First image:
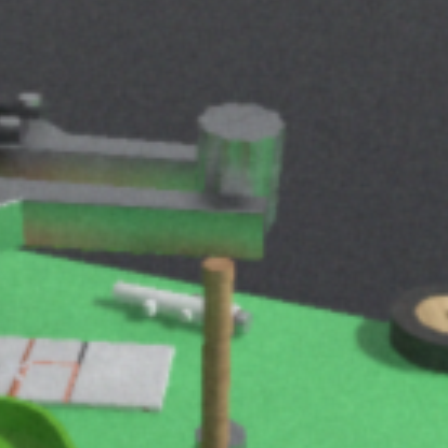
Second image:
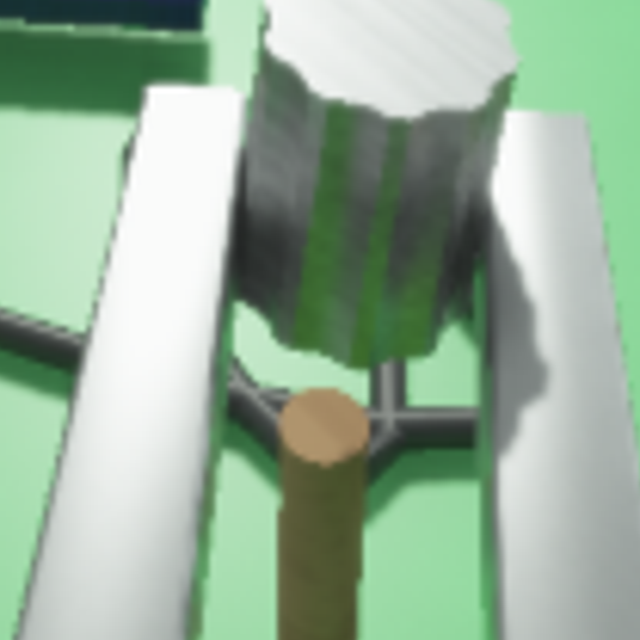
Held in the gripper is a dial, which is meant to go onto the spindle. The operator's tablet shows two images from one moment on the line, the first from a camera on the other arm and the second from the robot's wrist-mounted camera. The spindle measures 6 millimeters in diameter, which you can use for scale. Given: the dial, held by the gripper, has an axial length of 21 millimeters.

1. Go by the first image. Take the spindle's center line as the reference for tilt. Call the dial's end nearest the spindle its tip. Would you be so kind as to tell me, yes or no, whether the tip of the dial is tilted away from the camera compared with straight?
Yes
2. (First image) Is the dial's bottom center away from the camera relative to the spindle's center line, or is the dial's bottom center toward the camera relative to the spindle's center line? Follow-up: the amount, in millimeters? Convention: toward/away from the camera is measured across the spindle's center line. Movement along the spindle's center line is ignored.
toward, 1.6 mm
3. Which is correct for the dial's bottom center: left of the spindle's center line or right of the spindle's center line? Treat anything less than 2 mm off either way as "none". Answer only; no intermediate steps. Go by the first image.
right
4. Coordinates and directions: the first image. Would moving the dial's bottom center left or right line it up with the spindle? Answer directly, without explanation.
left
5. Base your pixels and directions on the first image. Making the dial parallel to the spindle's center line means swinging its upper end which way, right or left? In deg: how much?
left, 3 degrees
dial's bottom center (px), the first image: (233, 216)
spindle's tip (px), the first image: (218, 263)
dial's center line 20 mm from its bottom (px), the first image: (241, 124)
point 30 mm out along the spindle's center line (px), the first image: (221, 123)
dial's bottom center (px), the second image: (348, 273)
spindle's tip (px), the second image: (324, 424)
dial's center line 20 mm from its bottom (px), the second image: (388, 35)
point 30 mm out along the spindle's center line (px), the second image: (335, 93)
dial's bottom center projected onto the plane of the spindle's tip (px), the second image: (344, 388)
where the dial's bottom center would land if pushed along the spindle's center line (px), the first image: (232, 267)
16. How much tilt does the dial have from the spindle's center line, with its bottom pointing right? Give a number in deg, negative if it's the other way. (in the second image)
-5
